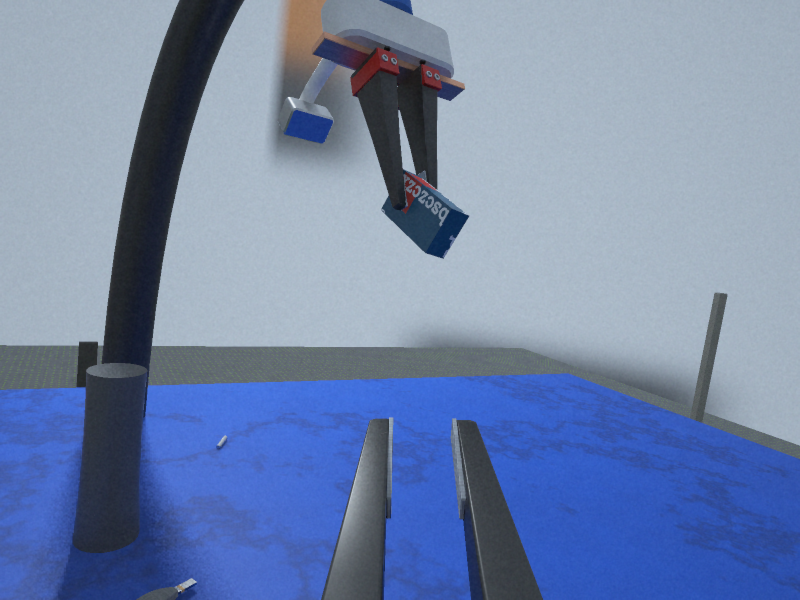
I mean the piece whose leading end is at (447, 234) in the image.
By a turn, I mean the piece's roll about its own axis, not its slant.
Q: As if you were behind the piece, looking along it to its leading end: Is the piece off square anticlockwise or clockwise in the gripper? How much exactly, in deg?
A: Anticlockwise, 9°
